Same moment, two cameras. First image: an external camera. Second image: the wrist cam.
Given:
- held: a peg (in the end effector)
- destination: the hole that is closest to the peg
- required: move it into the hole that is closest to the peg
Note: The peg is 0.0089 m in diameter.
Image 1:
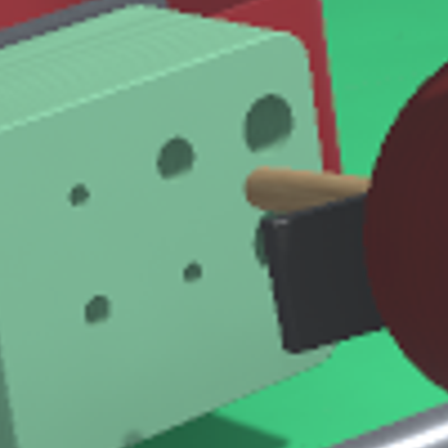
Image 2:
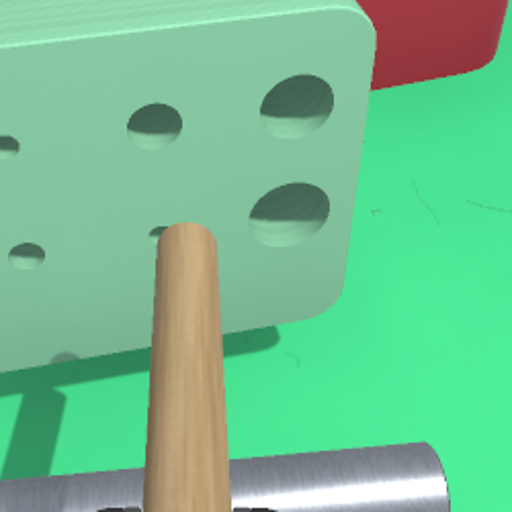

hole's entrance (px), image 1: (175, 160)
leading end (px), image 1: (263, 188)
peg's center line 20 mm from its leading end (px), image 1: (308, 193)
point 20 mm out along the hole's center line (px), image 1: (234, 175)
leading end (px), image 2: (186, 247)
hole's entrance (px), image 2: (154, 127)
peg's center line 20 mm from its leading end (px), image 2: (186, 334)
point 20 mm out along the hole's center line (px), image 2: (176, 199)
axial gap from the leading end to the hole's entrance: 30.0 mm
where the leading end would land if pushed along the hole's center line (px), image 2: (152, 132)
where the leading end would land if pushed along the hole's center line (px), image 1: (174, 165)

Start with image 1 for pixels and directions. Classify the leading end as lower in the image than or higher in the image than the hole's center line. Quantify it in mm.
1.1 mm lower

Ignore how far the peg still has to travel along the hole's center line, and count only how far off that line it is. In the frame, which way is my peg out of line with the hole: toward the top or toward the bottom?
bottom

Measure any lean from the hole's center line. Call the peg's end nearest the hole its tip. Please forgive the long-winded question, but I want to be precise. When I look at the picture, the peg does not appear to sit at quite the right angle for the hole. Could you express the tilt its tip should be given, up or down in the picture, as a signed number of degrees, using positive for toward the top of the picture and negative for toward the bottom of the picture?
+3°

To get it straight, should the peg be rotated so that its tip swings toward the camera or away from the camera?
Toward the camera

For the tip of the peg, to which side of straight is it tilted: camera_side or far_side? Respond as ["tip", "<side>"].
["tip", "far_side"]
